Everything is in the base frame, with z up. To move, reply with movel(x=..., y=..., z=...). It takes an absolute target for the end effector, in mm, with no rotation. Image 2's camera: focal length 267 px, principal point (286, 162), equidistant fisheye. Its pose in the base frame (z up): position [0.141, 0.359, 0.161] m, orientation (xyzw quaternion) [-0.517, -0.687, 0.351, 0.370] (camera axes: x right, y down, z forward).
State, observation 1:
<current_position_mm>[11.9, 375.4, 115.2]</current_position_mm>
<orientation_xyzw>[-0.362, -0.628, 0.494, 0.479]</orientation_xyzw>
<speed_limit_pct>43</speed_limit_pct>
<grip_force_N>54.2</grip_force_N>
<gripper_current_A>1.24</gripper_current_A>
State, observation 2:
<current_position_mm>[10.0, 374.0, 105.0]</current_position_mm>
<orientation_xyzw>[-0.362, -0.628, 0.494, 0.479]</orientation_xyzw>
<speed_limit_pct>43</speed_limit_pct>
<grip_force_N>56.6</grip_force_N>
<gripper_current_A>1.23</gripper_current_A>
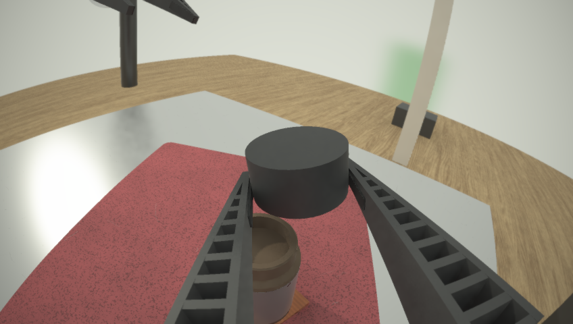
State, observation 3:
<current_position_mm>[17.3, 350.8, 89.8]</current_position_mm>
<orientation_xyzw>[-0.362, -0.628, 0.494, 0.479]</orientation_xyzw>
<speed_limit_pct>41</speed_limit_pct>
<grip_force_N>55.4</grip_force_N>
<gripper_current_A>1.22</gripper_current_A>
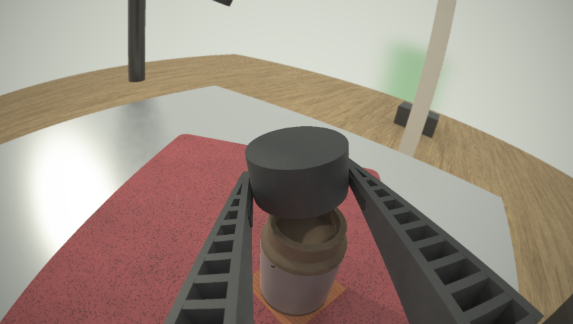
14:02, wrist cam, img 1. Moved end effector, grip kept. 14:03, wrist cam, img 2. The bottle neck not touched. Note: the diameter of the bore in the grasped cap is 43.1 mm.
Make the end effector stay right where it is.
movel(x=17.3, y=350.8, z=89.8)
